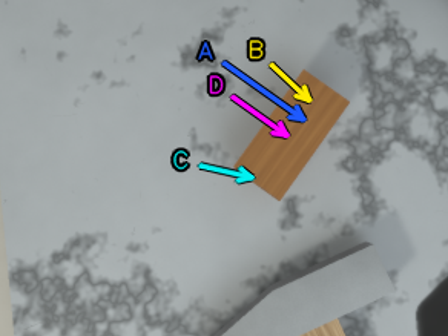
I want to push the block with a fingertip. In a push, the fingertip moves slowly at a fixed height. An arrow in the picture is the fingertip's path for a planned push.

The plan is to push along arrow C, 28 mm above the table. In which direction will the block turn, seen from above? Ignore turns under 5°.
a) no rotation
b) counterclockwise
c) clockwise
b
